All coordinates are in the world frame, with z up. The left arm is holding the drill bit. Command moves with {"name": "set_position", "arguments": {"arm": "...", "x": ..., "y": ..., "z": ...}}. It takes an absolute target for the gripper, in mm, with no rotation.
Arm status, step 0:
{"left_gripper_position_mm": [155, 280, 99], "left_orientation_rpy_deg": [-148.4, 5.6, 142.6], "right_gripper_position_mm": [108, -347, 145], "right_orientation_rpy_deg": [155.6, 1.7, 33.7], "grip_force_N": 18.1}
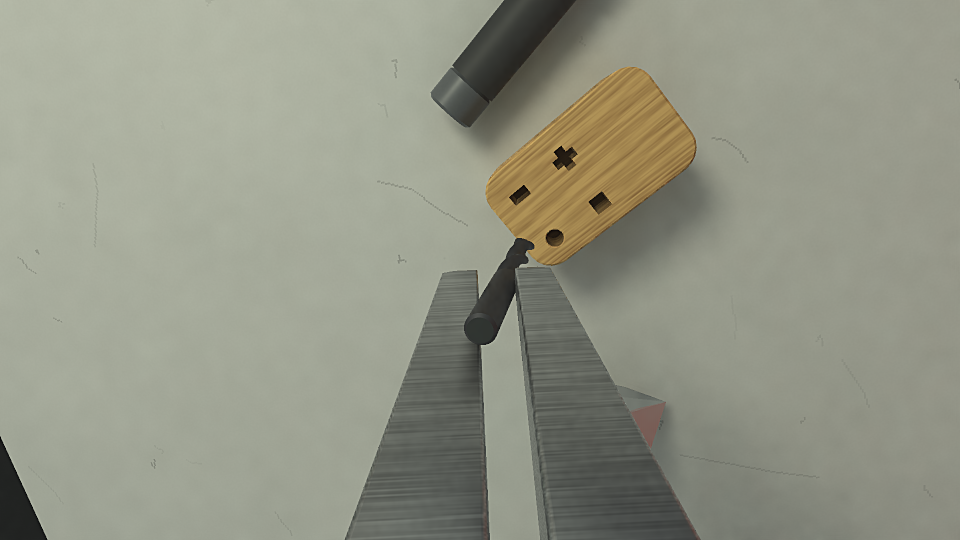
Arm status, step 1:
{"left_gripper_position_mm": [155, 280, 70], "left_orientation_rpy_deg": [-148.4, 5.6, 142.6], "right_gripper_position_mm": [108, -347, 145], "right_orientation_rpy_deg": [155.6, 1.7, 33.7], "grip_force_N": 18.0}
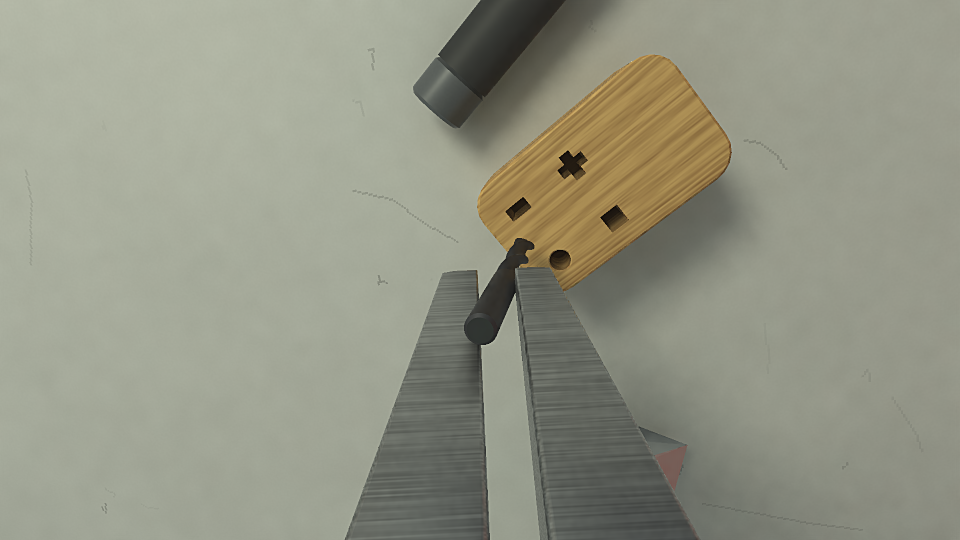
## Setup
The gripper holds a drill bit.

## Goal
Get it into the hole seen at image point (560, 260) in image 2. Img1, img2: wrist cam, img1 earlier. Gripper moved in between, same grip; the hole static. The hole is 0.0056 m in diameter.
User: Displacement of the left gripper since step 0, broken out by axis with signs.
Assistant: [0, 0, -29]
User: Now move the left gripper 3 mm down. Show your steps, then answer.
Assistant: Now at [155, 280, 70]
Move by [0, 0, -3]
x: 155 + 0 = 155
y: 280 + 0 = 280
z: 70 - 3 = 67
Final answer: {"name": "set_position", "arguments": {"arm": "left", "x": 155, "y": 280, "z": 67}}
